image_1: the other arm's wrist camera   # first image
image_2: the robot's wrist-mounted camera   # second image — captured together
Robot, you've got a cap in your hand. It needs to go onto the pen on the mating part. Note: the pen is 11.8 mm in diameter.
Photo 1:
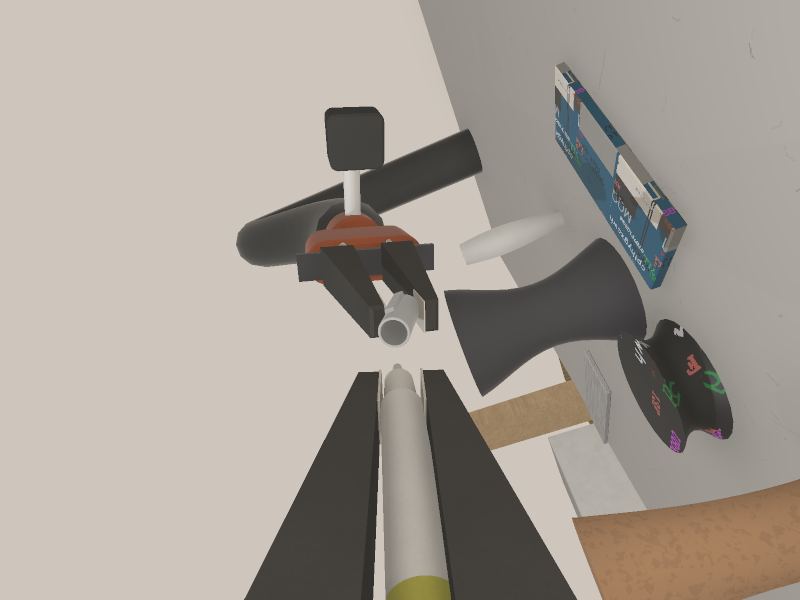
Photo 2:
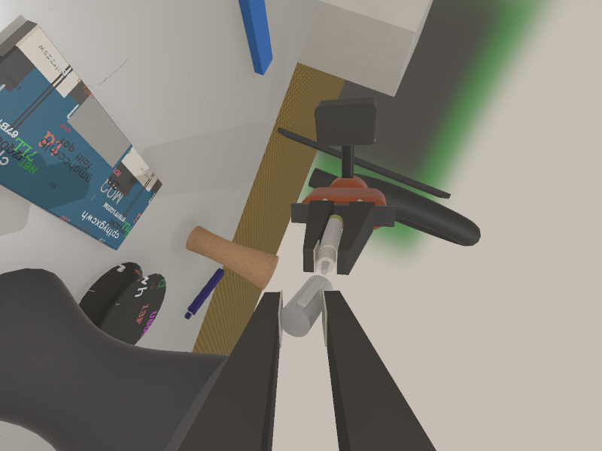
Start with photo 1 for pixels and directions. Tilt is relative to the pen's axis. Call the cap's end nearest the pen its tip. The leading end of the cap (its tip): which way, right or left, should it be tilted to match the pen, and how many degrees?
Right, 14°
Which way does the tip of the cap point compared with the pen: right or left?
Left
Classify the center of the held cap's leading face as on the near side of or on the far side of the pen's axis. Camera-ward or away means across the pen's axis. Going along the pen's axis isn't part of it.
near side
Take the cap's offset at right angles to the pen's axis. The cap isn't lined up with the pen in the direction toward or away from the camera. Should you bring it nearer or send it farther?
Farther
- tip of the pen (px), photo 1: [397, 367]
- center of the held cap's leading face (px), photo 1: [393, 332]
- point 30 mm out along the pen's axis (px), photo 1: [393, 336]
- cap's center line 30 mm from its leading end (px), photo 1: [405, 309]
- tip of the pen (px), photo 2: [324, 272]
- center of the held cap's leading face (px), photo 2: [319, 287]
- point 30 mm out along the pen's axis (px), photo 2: [318, 297]
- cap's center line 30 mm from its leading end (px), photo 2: [296, 318]
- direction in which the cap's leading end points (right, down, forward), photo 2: [0.39, -0.29, 0.88]
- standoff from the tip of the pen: 0.0263 m
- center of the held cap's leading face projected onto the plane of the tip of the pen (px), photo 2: [324, 266]
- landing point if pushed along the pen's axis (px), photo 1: [396, 359]
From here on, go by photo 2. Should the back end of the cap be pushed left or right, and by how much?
Right, 13°
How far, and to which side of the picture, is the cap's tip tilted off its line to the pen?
13° to the right
